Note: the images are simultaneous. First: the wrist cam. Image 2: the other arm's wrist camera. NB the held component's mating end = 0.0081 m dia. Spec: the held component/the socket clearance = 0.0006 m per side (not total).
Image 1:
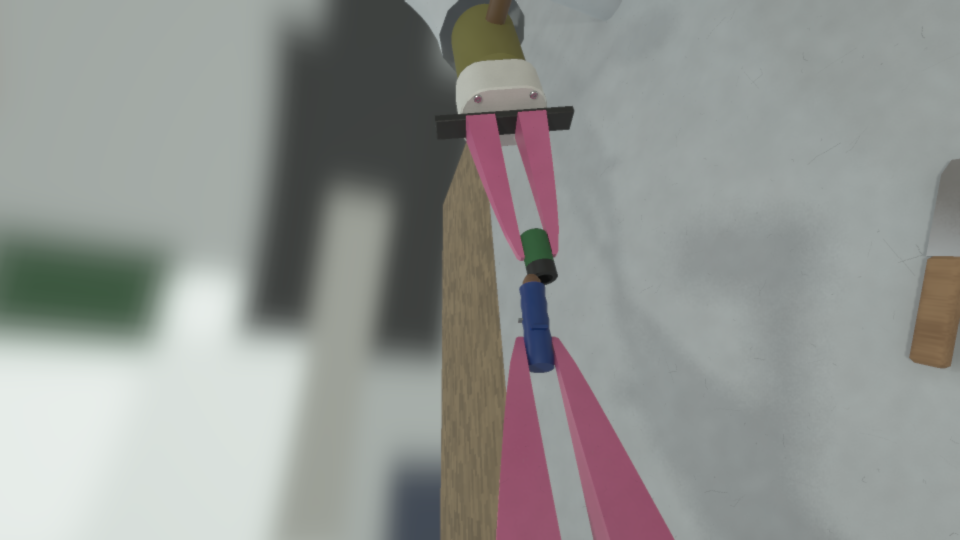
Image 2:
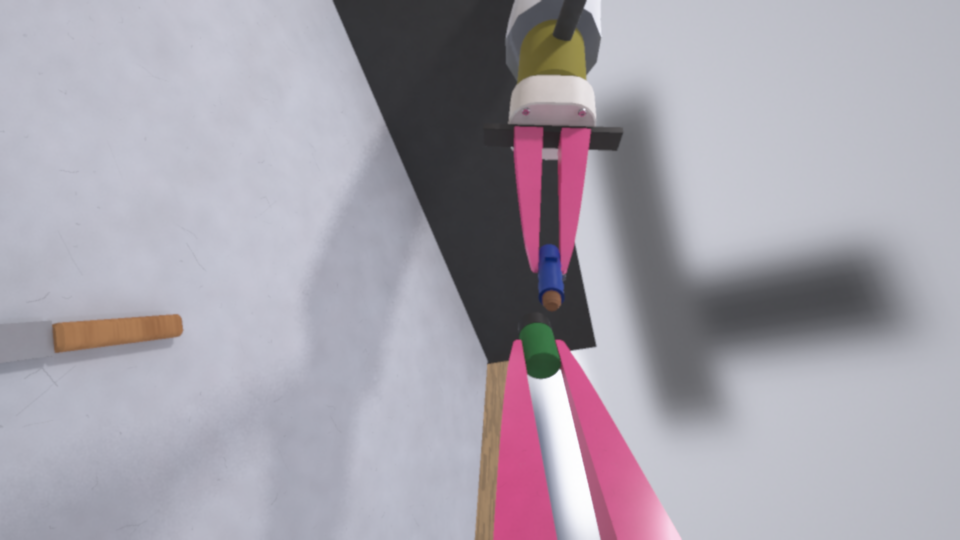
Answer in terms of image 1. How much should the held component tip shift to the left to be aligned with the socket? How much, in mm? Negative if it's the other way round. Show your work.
Tip at (530, 277), socket at (543, 279)
Gap along the axis ≈ 2.5 mm
Pushed straight in, it lands at (529, 272)
Its miss has a component of 11.7 px to the left
Scale that way ≈ 2.15 px/mm
Offset = 11.7 / 2.15 = 5.4 mm
Answer: -5.4

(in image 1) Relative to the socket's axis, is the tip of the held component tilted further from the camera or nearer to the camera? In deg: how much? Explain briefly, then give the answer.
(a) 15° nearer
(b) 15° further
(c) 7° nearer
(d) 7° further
Tip at (530, 277)
30 mm back along its center line: (537, 337)
If it were straight, that would be at (545, 339)
The difference has a component of 2.8 px nearer to the camera
At about 0.8 px/mm, that's 2.8 / 0.8 = 3.5 mm
Its rear end leans asin(3.5 / 30) = 7° that way, so its tip points further from the camera
Answer: d

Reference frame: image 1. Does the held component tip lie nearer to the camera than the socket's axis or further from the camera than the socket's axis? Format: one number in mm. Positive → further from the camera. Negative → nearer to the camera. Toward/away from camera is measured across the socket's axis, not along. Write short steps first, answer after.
Image 1: tip at (530, 277), socket at (543, 279)
Image 2: tip at (552, 306), socket at (533, 324)
Let g be the gap along the axis, d the offset away from image 1's camera, and s the offset to the right in image 1
s ≈ -5.4 mm
In image 1 it looks -2.2 mm out along the axis: 0.89 g + 0.45 d + 0.01 s = -2.2
In image 2 it looks 6.1 mm out along the axis: 0.64 g - 0.67 d + 0.37 s = 6.1
Solving: g = 2.5 mm, d = -9.7 mm
Answer: -9.7

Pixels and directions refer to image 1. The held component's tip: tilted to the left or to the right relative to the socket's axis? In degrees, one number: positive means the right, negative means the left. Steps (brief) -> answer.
Tip at (530, 277)
30 mm back along its center line: (537, 337)
If it were straight, that would be at (545, 339)
The difference has a component of 7.2 px to the left
At about 2.43 px/mm, that's 7.2 / 2.43 = 3.0 mm
Its rear end leans asin(3.0 / 30) = 6° that way, so its tip points to the right
Answer: 6
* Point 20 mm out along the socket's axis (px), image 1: (553, 317)
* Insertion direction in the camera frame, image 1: [-0.12, -0.85, 0.51]
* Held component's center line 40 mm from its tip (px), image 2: (548, 256)
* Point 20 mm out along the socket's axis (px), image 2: (528, 298)
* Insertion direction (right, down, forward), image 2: [0.00, 0.51, -0.86]
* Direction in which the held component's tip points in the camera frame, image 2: [-0.12, 0.58, -0.81]
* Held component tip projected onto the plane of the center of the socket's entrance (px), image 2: (553, 310)
